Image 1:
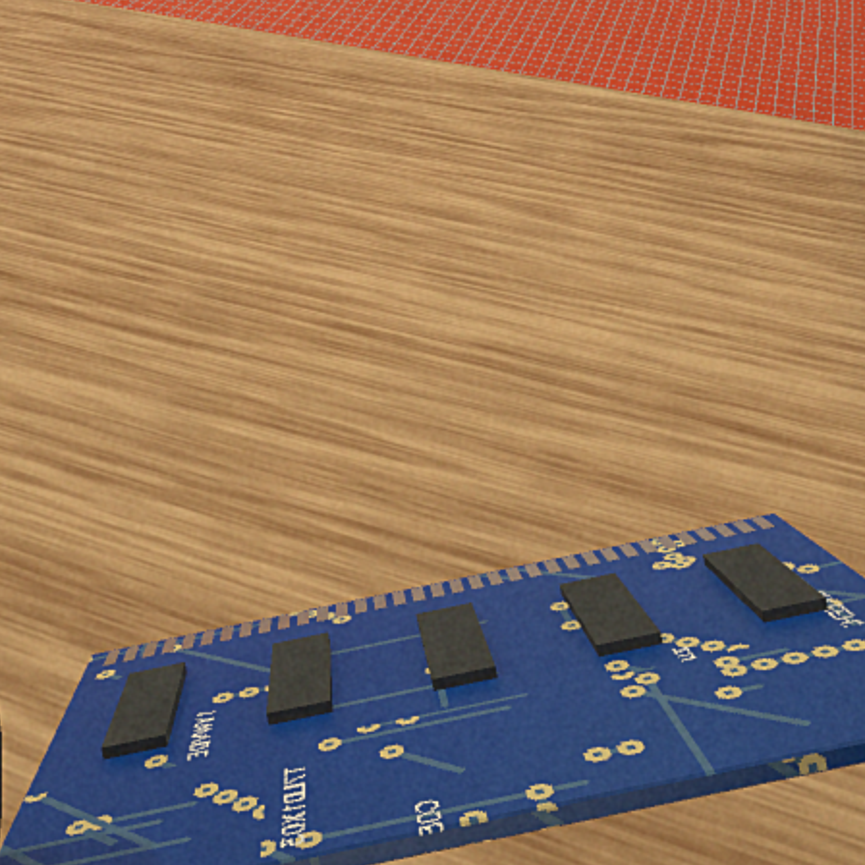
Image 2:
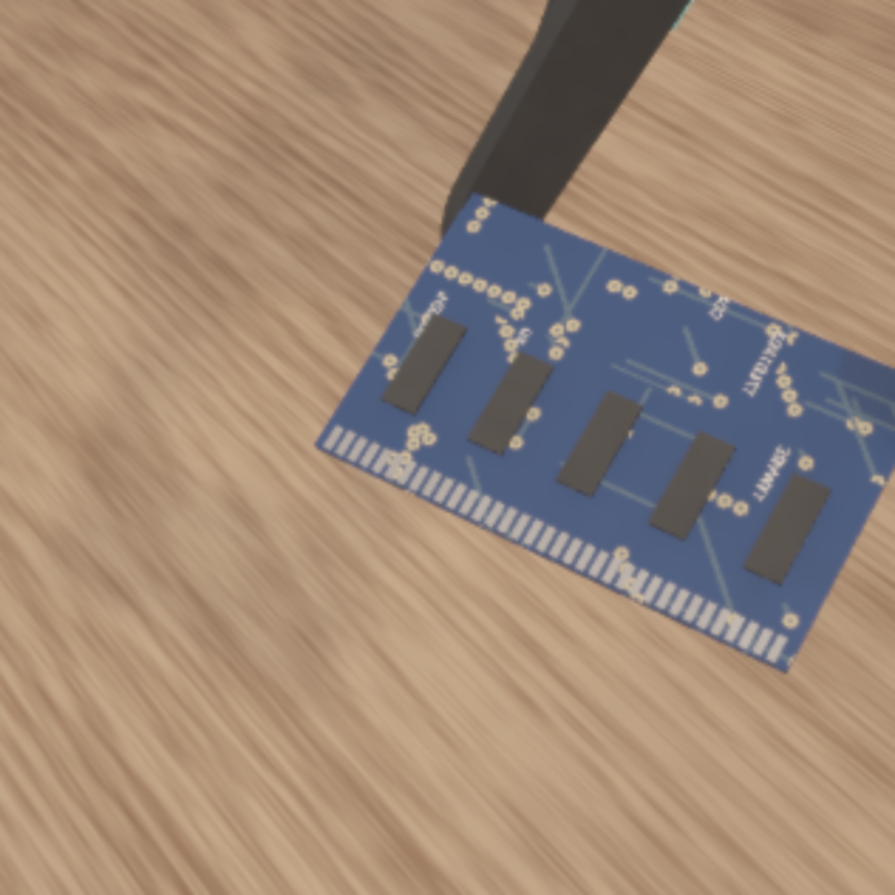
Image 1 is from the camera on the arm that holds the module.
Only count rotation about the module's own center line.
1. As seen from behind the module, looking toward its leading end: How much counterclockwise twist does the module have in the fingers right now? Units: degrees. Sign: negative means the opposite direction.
11.7
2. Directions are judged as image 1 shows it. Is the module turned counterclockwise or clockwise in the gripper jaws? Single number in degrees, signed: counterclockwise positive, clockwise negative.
11.7
